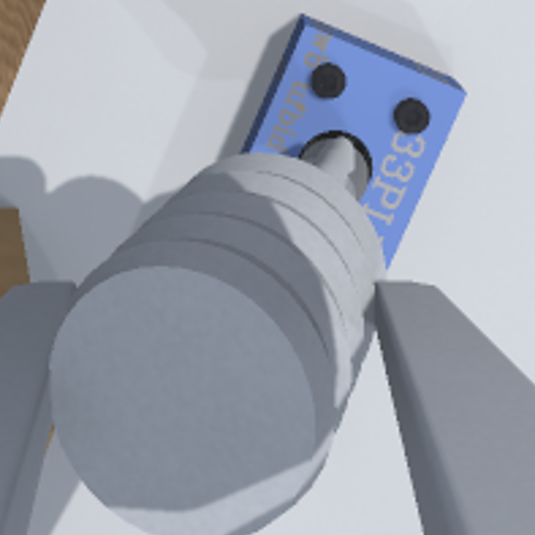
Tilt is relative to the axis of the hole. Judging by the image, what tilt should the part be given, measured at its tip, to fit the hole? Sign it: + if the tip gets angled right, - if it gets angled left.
-16°
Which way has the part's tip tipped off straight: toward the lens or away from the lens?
Away from the lens, by 6°.
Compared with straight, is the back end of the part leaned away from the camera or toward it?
Toward the camera
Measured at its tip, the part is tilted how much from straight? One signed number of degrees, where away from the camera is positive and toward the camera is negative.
+6°
